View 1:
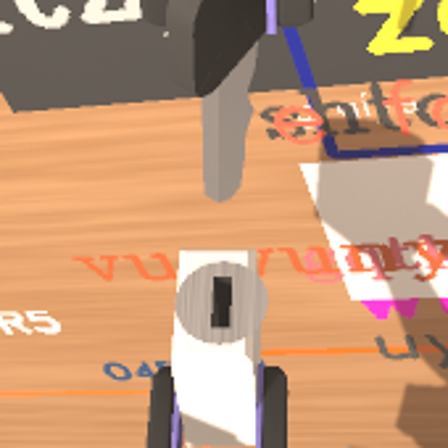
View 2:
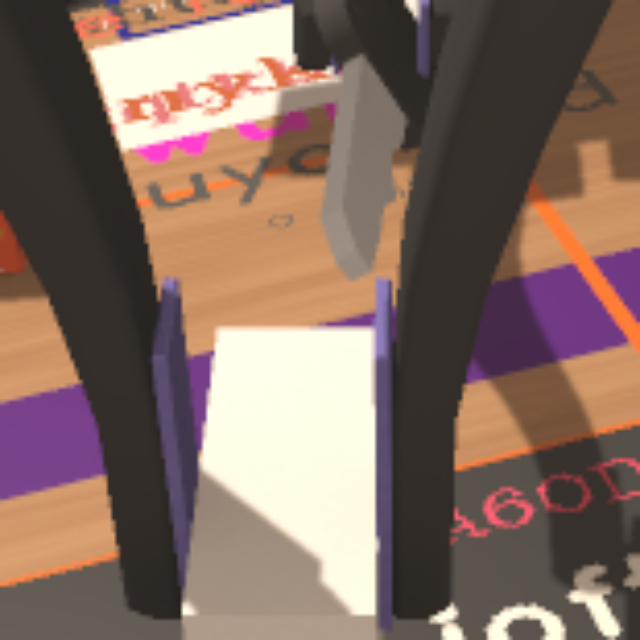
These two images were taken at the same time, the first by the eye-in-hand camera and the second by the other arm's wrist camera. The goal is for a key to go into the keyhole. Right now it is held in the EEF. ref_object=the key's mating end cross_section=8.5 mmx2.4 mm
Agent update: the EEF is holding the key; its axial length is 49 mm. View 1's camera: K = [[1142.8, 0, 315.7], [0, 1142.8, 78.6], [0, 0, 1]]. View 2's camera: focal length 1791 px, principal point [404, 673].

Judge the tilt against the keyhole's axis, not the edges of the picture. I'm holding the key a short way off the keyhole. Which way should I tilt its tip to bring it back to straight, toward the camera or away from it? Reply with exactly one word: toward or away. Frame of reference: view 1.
toward

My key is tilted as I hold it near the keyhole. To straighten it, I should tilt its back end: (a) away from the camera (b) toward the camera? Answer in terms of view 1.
a

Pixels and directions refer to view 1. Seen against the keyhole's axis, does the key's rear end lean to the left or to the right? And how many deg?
3° right

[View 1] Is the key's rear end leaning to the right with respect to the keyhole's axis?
yes

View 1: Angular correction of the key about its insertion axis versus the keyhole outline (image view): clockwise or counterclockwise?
counterclockwise

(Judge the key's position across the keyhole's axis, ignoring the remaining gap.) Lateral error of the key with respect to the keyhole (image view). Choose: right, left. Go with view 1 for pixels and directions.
Right

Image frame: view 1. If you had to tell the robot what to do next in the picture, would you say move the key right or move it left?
I'd say move it left.

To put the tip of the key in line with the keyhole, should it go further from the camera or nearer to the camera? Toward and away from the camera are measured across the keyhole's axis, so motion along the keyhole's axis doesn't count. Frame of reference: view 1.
nearer

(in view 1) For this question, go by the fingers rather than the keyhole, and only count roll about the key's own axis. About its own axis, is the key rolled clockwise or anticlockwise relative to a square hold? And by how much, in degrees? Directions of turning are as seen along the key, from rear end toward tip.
32° clockwise
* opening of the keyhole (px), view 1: [221, 302]
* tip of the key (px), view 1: [228, 188]
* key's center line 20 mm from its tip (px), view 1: [229, 104]
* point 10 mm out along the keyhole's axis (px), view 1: [218, 269]
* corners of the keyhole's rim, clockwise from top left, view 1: [213, 276], [232, 276], [230, 328], [210, 328]
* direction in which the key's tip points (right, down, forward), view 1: [-0.07, 0.60, 0.80]
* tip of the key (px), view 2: [353, 267]
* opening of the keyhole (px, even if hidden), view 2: [318, 423]
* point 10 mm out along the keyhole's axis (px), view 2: [322, 349]
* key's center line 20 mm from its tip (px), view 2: [368, 147]
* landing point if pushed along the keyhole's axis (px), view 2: [347, 452]
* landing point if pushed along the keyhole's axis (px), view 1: [237, 285]

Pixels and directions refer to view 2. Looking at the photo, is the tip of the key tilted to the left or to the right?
To the left.

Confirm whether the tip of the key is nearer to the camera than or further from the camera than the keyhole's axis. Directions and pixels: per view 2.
further

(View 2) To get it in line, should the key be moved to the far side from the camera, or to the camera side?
To the camera side, 2.8 mm.
